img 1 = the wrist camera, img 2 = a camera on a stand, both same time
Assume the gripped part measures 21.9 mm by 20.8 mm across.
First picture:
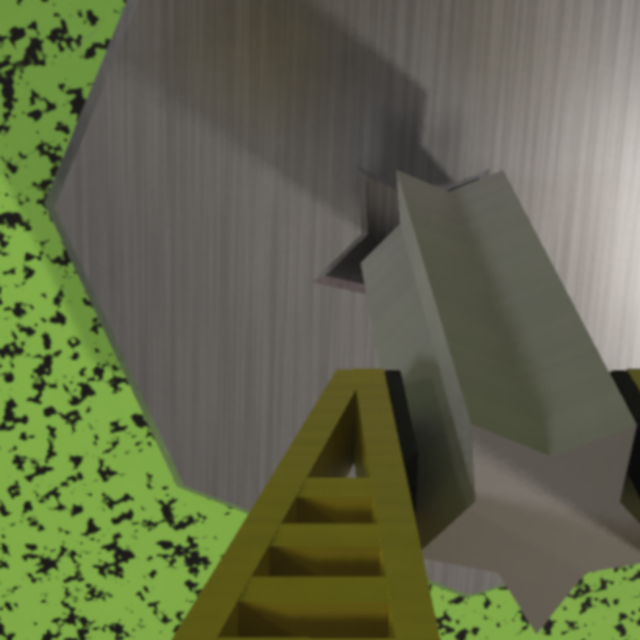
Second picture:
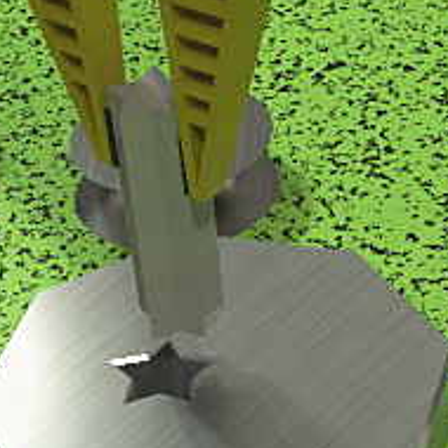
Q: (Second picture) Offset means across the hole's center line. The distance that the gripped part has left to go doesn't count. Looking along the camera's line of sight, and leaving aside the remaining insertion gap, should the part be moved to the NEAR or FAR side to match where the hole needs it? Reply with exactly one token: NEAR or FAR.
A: NEAR
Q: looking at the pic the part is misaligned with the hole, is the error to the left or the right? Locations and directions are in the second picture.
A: to the right
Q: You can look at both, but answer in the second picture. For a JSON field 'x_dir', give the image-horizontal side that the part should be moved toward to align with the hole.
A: left
